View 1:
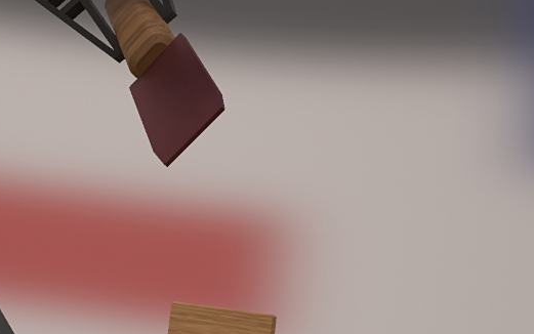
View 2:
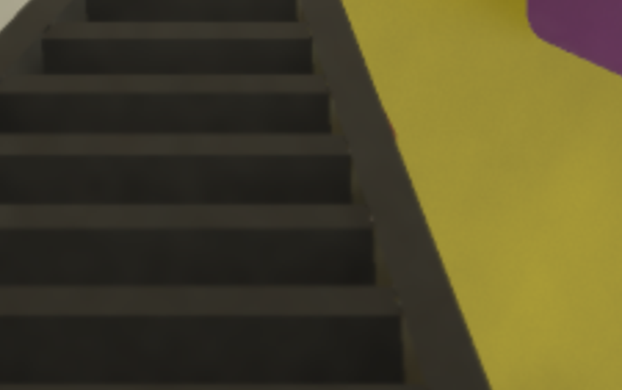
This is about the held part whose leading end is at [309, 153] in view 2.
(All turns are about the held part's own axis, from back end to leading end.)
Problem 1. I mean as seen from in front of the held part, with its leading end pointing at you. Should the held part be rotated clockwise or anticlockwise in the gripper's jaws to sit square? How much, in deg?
8° clockwise
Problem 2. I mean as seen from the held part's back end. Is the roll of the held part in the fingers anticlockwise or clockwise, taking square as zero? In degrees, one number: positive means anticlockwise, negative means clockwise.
-8
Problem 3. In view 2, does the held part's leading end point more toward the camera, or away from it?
away
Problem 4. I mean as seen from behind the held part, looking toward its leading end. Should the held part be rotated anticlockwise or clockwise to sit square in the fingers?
anticlockwise
